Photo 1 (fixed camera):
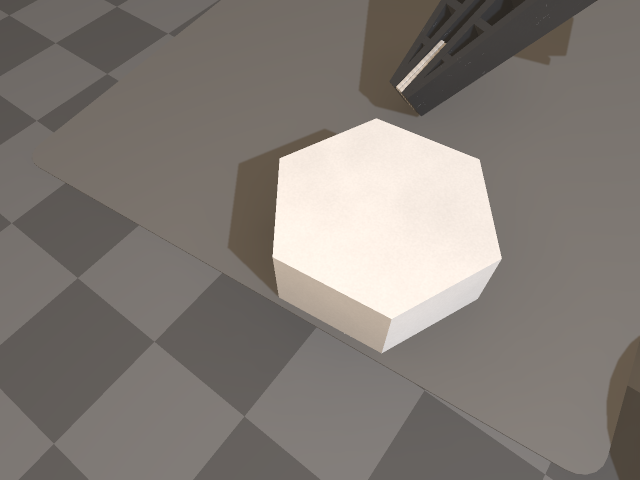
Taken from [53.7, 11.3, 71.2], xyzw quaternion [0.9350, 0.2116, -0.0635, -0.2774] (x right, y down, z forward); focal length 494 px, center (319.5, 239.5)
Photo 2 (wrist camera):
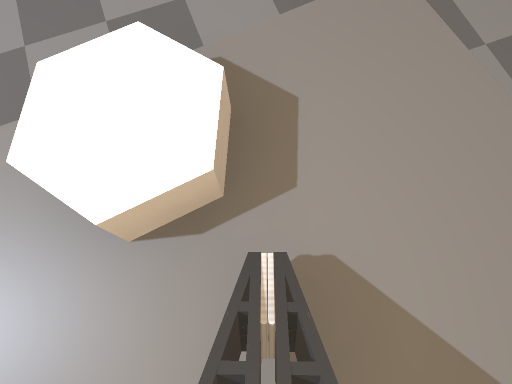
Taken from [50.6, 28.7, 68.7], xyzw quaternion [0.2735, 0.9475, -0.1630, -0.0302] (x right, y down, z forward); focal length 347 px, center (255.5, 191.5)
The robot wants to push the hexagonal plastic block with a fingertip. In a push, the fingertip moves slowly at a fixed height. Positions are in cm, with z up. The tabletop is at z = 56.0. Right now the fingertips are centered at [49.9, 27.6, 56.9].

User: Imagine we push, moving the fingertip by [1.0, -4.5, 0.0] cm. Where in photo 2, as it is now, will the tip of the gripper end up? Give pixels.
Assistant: [177, 179]

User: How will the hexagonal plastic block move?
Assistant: It slides along with almost no turn.
